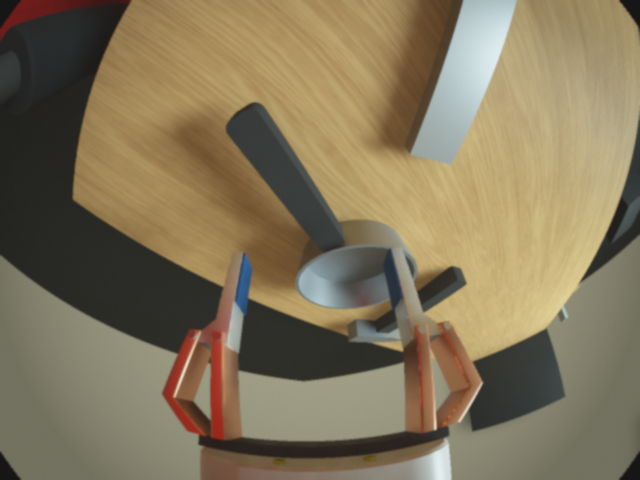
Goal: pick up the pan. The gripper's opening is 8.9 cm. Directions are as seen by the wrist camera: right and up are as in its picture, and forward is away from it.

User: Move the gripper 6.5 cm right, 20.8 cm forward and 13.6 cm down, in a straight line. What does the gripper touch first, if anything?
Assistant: Nothing

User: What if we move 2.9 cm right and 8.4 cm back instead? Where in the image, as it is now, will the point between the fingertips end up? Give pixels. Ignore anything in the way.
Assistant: (411, 281)

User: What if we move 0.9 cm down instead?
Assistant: (317, 273)
